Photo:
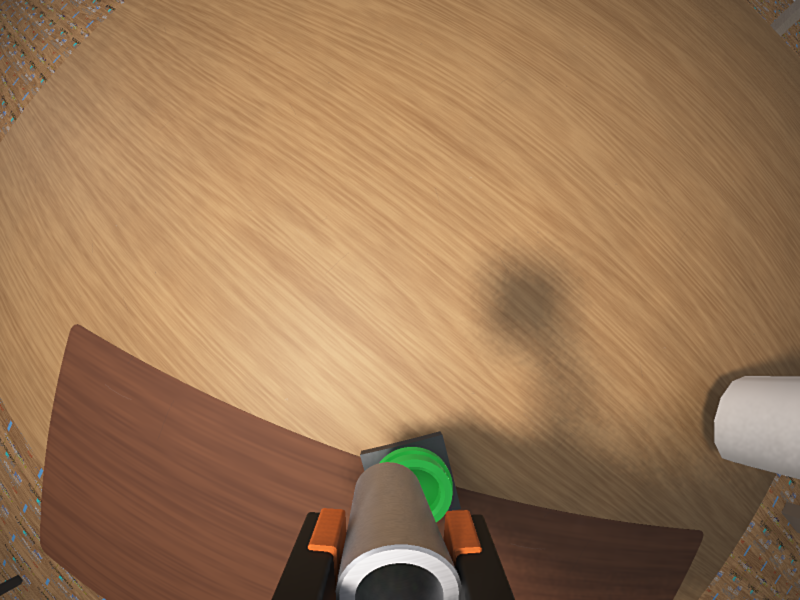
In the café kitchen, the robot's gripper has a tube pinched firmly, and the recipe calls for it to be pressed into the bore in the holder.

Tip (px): (388, 493)
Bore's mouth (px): (413, 495)
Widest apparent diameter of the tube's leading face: 67 px
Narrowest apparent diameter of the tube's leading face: 61 px
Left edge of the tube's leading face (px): (354, 496)
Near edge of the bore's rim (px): (411, 470)
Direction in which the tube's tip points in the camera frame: [-0.05, 0.20, 0.98]
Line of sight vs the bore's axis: 21°
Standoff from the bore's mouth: 38.2 mm
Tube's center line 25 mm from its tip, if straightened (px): (388, 515)
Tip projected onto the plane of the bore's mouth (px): (388, 468)

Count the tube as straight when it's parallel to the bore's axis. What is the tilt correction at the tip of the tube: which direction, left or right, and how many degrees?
Right, 2°

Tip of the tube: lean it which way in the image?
Right

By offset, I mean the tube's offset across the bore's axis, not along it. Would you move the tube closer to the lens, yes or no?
No

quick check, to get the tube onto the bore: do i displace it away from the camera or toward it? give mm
away from the camera, 16.8 mm

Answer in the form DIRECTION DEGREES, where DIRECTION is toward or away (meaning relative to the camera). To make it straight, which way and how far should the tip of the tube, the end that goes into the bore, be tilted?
toward 3

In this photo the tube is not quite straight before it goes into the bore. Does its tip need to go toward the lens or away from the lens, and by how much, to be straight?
Toward the lens, 3°
